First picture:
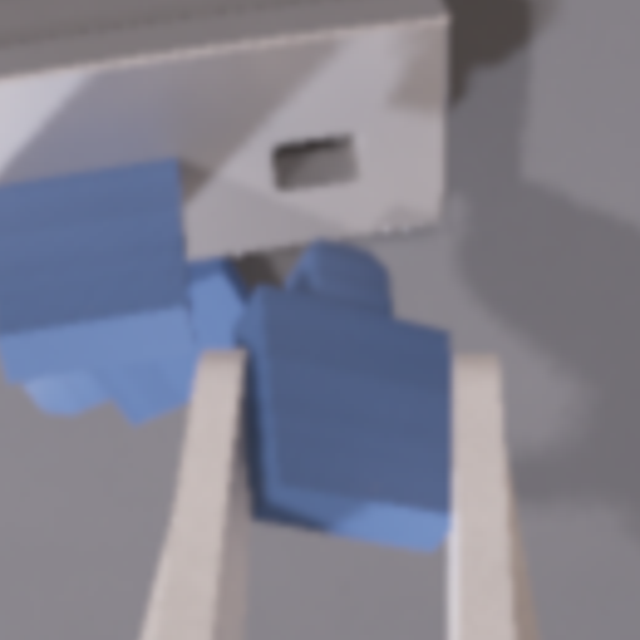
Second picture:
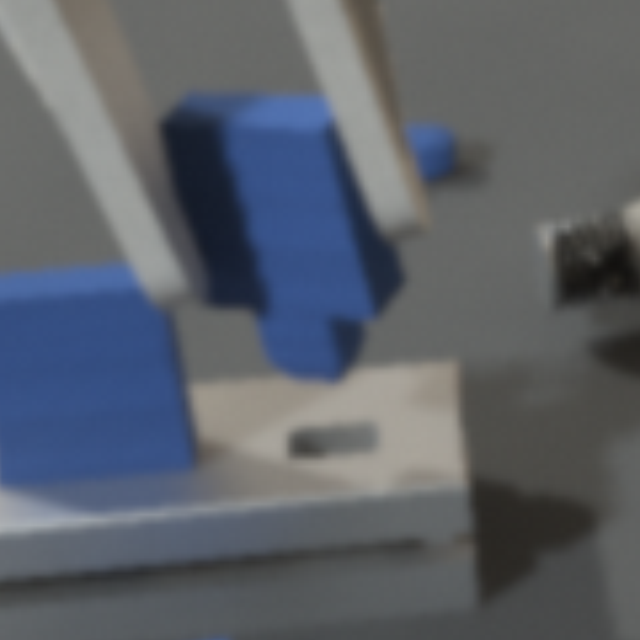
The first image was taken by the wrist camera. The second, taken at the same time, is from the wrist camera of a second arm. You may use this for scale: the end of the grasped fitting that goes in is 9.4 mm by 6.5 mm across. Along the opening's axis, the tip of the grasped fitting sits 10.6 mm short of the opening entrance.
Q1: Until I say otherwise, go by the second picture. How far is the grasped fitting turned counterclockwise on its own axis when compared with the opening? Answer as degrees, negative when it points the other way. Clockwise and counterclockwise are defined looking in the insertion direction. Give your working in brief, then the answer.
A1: Across its tip, its midline runs from [295, 366] to [350, 371]
Matched to the opening, that would run from [291, 374] to [353, 363]
So it's rolled about 27° clockwise
=> -27
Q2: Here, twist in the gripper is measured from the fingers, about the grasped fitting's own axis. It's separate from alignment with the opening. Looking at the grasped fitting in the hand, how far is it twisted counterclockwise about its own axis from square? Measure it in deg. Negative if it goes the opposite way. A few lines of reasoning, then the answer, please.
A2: Across its tip, its midline runs from [295, 366] to [350, 371]
Square in the fingers, that would run from [291, 375] to [353, 362]
So it's rolled about 27° clockwise
=> -27
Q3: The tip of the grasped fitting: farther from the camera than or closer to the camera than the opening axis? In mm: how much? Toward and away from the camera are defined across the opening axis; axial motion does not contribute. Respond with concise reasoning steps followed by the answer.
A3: The second picture: tip at [322, 368], opening at [333, 440]
The first picture: tip at [335, 256], opening at [317, 162]
Let g be the gap along the axis, d the offset away from the second picture's camera, and s the offset to the right in the second picture
s ≈ -0.3 mm
In the second picture it looks 7.4 mm out along the axis: 0.87 g + 0.49 d = 7.4
In the first picture it looks 9.7 mm out along the axis: 0.64 g - 0.76 d + 0.07 s = 9.7
Solving: g = 10.7 mm, d = -3.8 mm
=> Closer, 3.8 mm
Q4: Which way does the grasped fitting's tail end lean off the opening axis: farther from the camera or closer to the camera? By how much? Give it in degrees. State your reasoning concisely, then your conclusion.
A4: If it were straight, the grasped fitting would be seen about 63° from end-on
It's seen about 57° from end-on
Its tail end leans 63 - 57 = 6° closer to the camera, so its tip points farther from the camera
=> Closer, 6°
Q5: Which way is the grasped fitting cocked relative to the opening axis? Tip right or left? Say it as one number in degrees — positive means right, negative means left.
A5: 7
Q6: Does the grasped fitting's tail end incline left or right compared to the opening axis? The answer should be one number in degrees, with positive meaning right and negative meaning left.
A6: -7
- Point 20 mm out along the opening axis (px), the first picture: [352, 295]
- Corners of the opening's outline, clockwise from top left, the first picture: [269, 144], [362, 131], [363, 181], [273, 193]
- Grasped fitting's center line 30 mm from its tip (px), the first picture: [358, 514]
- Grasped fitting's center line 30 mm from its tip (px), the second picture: [255, 115]
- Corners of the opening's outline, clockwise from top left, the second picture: [288, 429], [378, 420], [379, 452], [286, 461]
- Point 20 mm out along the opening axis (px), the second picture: [315, 271]
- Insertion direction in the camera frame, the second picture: [0.03, 0.92, 0.38]
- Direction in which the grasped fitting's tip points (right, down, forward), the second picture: [0.13, 0.86, 0.48]
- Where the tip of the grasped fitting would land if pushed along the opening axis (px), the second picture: [332, 458]
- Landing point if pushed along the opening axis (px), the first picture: [318, 189]
